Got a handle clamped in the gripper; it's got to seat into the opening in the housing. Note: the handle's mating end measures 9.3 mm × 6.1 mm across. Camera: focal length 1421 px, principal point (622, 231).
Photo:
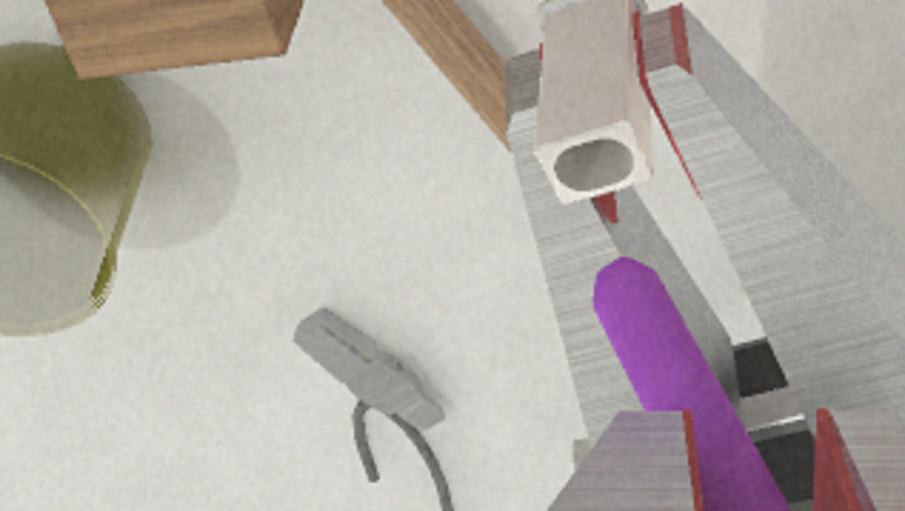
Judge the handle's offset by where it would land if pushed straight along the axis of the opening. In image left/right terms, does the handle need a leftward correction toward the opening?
Yes
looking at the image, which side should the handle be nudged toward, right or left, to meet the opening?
left
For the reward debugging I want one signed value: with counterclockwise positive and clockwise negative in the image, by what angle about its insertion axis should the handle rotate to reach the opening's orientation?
-5.3°
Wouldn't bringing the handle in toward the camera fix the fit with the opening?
No
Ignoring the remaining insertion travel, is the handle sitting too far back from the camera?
No.
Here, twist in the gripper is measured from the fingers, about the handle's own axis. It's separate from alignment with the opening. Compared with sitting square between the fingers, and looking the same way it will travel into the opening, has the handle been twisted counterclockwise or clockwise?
counterclockwise
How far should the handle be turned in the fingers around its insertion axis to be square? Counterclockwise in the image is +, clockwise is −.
-25.4°
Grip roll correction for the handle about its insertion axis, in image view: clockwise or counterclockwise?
clockwise
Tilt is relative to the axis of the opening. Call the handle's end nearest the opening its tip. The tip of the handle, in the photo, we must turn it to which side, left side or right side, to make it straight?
right
